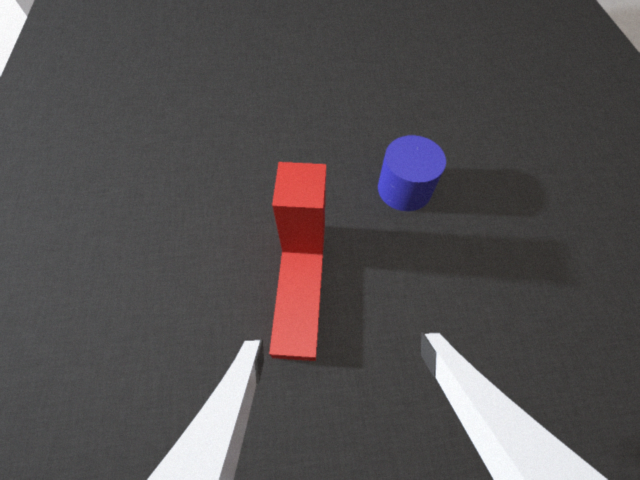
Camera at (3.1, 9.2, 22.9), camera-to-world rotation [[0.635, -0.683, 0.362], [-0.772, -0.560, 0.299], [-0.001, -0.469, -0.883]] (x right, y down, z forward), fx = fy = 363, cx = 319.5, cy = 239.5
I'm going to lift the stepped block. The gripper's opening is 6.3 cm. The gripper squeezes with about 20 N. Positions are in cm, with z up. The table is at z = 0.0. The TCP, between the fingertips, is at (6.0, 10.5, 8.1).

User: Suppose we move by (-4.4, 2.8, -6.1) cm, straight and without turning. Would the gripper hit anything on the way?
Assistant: No

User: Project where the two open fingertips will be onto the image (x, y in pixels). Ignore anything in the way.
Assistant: (183, 404) and (303, 399)
